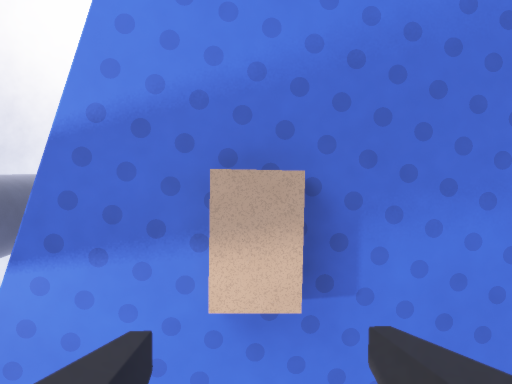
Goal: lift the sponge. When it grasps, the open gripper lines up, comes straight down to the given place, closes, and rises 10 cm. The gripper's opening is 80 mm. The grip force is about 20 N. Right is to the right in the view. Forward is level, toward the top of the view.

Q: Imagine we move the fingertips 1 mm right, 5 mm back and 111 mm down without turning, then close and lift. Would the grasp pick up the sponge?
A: No.

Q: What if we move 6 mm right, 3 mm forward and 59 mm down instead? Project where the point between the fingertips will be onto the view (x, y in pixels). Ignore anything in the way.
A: (265, 288)

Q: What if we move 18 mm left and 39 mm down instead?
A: (217, 309)

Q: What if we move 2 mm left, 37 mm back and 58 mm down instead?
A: (249, 364)

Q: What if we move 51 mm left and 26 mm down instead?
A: (140, 322)

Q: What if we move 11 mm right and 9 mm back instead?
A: (291, 370)

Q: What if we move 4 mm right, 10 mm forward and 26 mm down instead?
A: (266, 298)

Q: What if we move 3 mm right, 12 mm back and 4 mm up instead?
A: (272, 383)
